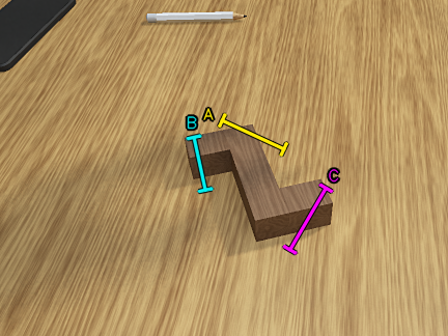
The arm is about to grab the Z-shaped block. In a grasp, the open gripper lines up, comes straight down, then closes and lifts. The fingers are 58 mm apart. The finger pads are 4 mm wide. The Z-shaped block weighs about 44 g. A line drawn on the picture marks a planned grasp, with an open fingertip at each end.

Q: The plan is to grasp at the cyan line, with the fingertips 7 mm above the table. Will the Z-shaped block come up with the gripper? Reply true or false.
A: true
